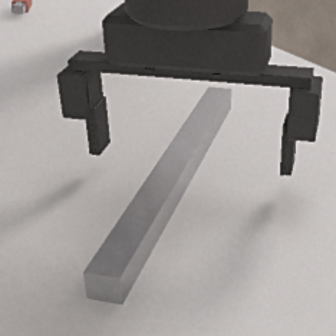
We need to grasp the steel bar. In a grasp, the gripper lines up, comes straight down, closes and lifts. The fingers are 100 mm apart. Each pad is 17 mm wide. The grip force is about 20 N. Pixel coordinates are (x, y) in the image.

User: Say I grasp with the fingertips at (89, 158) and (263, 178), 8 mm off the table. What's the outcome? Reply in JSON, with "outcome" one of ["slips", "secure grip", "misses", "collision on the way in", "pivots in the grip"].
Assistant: {"outcome": "secure grip"}
